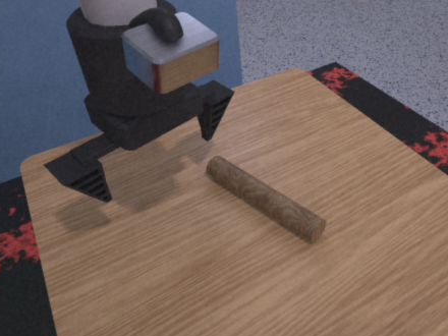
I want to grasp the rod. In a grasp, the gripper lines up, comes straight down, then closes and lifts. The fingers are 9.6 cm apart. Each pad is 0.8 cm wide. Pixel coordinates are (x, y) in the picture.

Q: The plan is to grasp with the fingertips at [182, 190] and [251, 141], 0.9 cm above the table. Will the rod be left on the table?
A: No.
